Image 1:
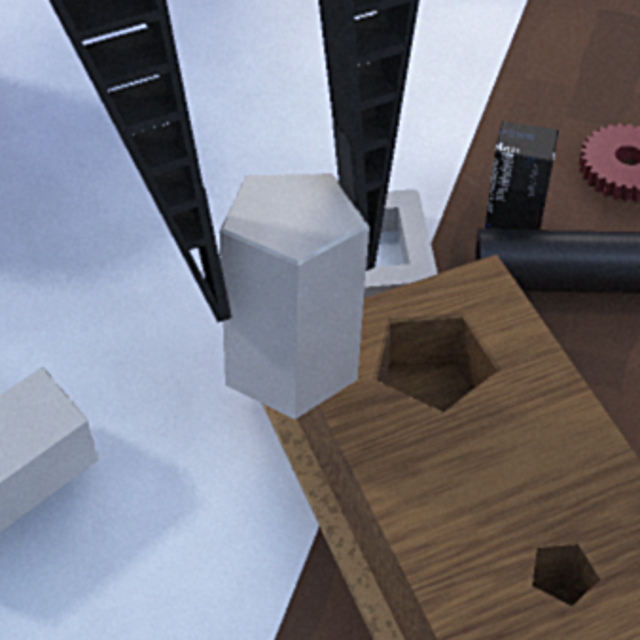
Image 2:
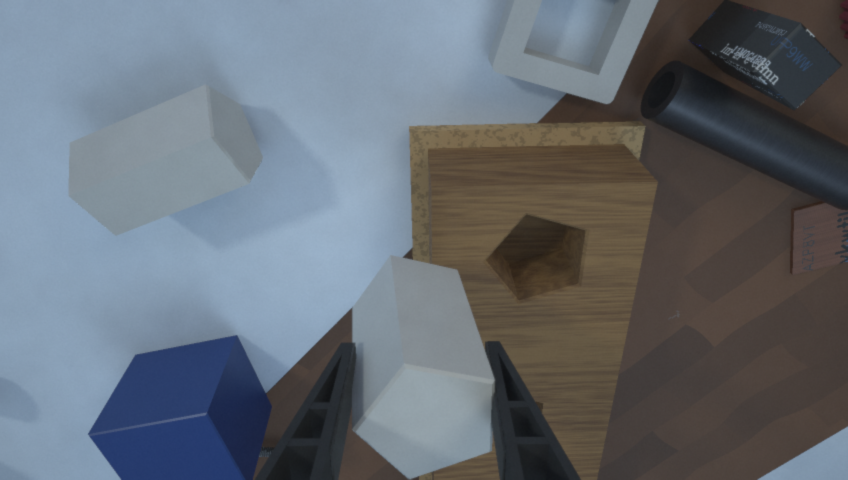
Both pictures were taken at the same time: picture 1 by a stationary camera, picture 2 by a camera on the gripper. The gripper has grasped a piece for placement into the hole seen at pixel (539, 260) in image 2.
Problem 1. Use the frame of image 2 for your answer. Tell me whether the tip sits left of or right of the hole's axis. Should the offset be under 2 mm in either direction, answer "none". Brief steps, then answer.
Tip at (410, 301), hole at (539, 260)
Gap along the axis ≈ 20.1 mm
Pushed straight in, it lands at (410, 266)
Its miss has a component of 128.1 px left
Scale that way ≈ 2.98 px/mm
Offset = 128.1 / 2.98 = 43.0 mm
=> Left
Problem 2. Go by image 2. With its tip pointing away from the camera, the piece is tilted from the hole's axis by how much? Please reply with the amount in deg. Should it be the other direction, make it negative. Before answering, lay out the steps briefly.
If it were straight, the piece would be seen about 36° from end-on
It's seen about 31° from end-on
Its back end leans 36 - 31 = 5° closer to the camera, so its tip points farther from the camera
=> 5
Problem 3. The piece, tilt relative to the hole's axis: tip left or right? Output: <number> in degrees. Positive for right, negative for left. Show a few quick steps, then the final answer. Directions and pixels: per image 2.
Tip at (410, 301)
50 mm back along its center line: (429, 414)
If it were straight, that would be at (411, 429)
The difference has a component of 21.0 px right
At about 4.29 px/mm, that's 21.0 / 4.29 = 4.9 mm
Its back end leans asin(4.9 / 50) = 6° that way, so its tip points left
=> -6
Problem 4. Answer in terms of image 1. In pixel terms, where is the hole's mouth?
(434, 358)
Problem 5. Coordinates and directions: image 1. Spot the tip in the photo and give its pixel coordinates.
(290, 368)
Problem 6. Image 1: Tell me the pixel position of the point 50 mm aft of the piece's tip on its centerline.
(292, 222)
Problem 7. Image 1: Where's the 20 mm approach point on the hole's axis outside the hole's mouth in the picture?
(438, 313)
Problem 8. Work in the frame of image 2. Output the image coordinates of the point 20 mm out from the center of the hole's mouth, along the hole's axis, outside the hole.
(552, 294)
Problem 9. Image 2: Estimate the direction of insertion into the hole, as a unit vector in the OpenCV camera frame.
[-0.03, -0.50, 0.86]
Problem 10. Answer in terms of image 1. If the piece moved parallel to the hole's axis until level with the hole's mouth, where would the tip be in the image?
(292, 411)
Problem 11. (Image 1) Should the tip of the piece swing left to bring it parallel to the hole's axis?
No
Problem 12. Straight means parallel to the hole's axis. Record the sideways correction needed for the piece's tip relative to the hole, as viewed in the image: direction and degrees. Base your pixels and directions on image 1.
Right, 2°
